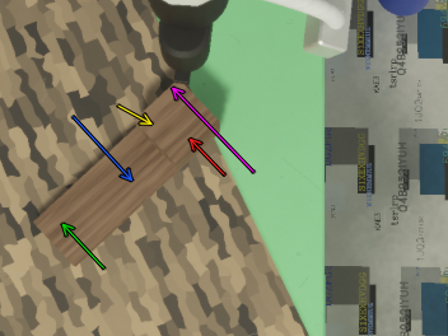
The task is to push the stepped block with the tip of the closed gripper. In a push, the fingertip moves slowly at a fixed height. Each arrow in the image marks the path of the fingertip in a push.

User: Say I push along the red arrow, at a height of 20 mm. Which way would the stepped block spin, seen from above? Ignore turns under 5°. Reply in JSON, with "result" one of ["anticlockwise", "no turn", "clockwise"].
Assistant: {"result": "anticlockwise"}
